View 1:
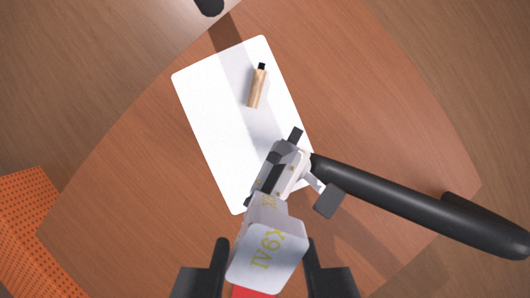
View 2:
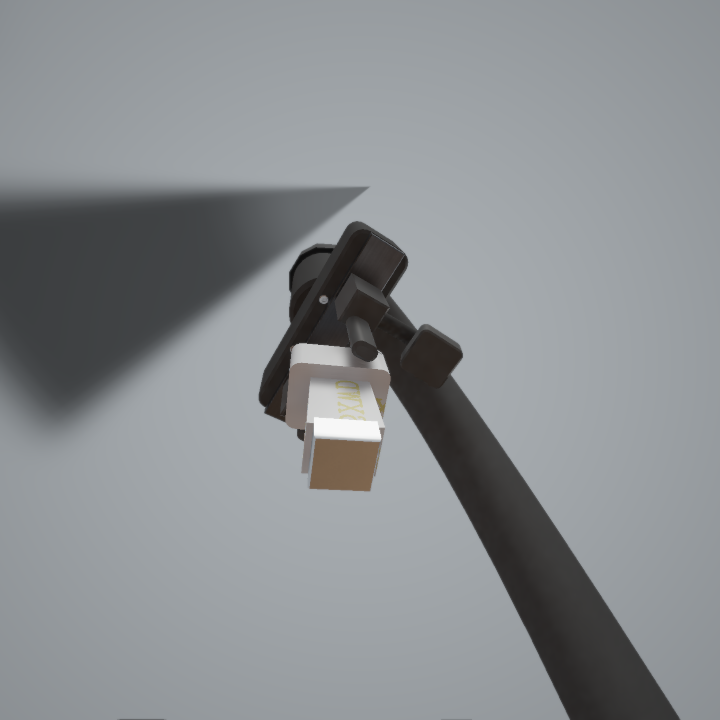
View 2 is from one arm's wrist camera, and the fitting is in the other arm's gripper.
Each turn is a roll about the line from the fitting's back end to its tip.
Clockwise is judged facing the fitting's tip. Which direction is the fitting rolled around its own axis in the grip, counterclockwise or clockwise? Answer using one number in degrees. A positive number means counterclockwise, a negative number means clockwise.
23
